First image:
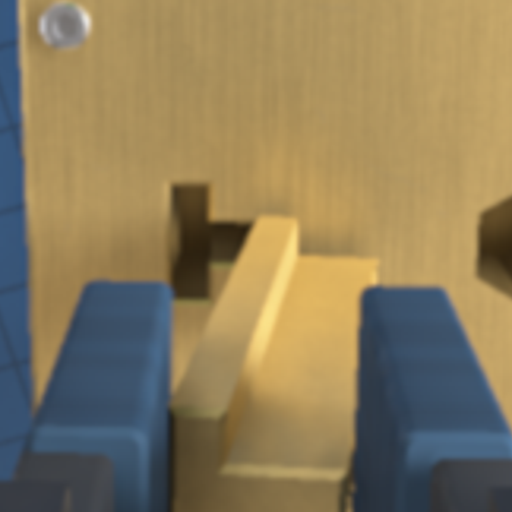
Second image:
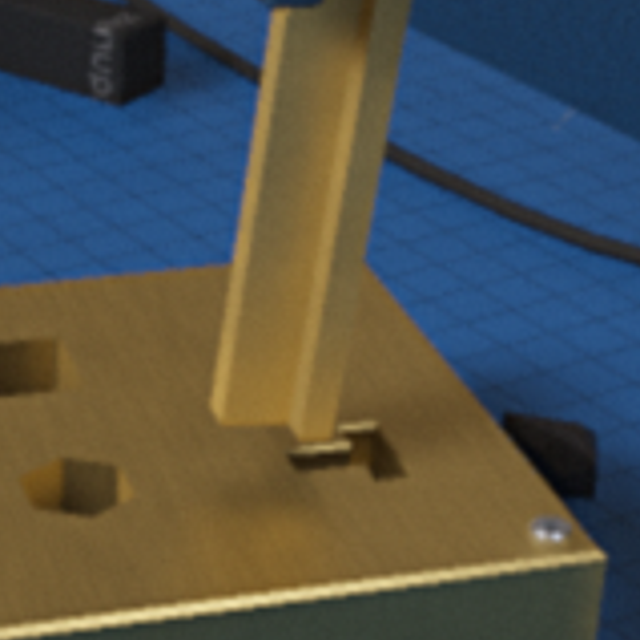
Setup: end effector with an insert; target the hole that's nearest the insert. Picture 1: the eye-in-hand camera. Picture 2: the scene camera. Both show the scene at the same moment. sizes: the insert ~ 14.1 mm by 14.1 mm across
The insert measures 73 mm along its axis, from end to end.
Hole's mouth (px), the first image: (229, 244)
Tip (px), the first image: (317, 275)
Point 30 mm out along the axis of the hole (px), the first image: (226, 307)
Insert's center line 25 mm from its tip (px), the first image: (301, 332)
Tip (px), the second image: (264, 418)
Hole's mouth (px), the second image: (342, 455)
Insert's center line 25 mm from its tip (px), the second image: (293, 248)
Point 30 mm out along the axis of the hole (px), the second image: (357, 253)
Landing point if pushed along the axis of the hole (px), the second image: (262, 455)
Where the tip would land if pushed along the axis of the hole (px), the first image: (315, 264)
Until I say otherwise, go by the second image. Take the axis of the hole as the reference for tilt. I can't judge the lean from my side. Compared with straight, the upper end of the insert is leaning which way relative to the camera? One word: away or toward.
away
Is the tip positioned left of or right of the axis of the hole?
Left
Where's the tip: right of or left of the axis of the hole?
Left
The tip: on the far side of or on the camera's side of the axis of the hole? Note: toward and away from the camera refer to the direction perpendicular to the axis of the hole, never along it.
Camera's side
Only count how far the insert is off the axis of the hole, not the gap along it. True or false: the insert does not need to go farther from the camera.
False
